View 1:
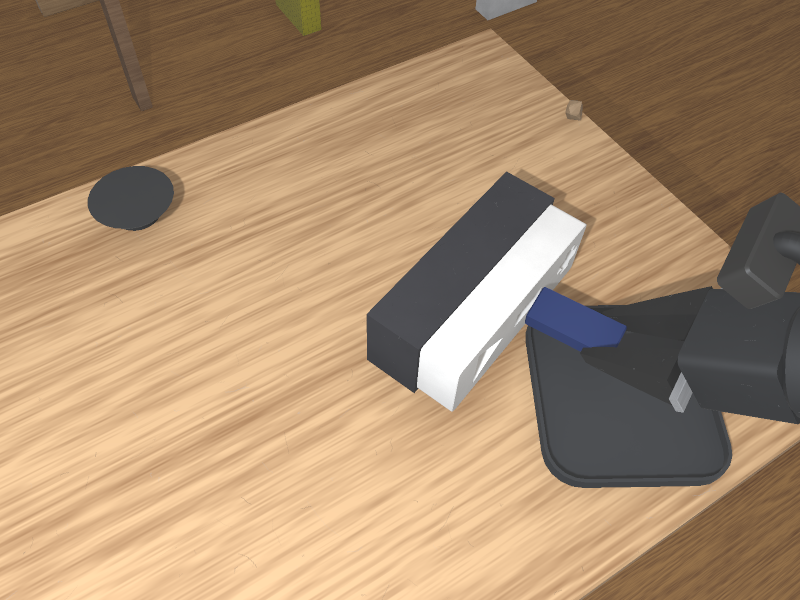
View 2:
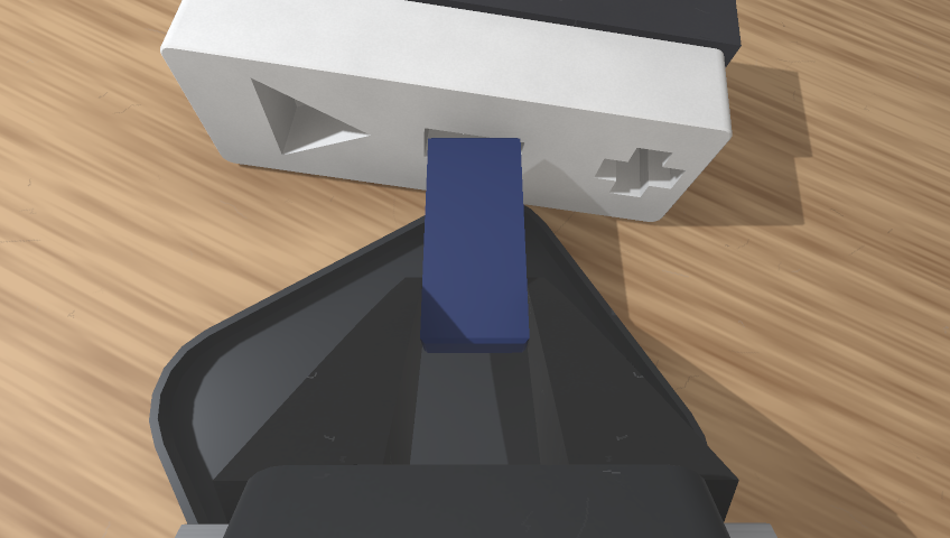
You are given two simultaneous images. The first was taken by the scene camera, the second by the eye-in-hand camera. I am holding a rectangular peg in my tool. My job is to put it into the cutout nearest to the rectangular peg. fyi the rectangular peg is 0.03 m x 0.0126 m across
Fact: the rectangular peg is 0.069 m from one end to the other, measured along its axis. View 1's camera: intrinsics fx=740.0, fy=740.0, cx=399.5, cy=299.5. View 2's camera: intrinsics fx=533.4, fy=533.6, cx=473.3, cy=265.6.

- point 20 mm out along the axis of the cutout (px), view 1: (549, 320)

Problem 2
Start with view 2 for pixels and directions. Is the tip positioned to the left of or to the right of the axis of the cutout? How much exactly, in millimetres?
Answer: right, 0.4 mm
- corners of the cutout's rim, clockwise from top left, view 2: (424, 128), (524, 142), (516, 170), (424, 157)
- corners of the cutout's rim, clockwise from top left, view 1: (541, 287), (537, 299), (514, 327), (517, 315)

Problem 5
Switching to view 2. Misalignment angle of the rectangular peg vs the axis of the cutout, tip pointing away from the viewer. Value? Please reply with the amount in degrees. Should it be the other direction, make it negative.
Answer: 1
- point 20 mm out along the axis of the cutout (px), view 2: (466, 199)
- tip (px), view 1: (533, 304)
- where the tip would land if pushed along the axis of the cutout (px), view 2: (475, 138)

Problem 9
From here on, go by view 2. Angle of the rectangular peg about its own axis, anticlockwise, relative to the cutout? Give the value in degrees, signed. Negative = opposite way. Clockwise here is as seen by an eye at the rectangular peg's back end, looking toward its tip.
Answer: 5

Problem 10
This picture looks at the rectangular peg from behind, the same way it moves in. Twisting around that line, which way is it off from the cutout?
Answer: Counterclockwise.
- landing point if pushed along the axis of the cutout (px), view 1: (529, 302)
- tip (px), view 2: (474, 147)
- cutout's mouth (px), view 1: (527, 307)
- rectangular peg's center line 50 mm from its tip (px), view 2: (474, 285)
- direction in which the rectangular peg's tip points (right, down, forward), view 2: [0.00, -0.91, 0.40]
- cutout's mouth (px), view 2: (472, 150)
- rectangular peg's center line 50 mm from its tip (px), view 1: (593, 334)

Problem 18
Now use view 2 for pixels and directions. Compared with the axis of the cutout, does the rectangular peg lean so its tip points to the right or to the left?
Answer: left

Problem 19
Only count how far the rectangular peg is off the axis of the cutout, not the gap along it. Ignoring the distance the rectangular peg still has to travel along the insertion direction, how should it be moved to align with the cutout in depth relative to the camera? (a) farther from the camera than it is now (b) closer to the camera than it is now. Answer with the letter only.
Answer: a

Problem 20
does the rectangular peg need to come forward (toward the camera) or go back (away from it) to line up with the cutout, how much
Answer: back, 6.7 mm

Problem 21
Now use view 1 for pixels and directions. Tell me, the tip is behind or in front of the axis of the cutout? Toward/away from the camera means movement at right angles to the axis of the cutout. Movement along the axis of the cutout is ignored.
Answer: in front

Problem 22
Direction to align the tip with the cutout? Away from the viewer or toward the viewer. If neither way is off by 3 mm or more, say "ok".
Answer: away
